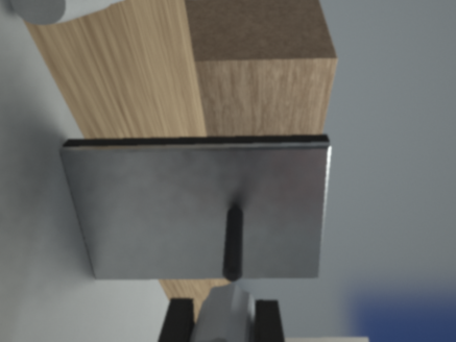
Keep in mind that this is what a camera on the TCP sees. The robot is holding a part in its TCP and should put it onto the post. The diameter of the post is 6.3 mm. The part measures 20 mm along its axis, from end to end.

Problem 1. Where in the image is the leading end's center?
(229, 309)

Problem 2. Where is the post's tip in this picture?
(232, 277)

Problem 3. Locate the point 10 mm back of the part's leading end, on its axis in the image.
(224, 336)

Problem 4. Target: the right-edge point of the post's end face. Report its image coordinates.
(238, 277)

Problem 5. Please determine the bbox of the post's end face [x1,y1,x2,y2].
[225, 273, 238, 282]

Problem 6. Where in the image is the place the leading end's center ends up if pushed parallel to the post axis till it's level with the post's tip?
(230, 282)

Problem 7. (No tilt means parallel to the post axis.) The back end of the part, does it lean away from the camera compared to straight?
No

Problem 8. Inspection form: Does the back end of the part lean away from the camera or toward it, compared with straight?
The back end leans 20° toward the camera.

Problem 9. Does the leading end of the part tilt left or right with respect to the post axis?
Right

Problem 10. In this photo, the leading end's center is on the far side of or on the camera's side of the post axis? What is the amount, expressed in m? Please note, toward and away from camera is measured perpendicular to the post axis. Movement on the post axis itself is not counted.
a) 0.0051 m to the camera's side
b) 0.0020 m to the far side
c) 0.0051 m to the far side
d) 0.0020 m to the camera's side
b
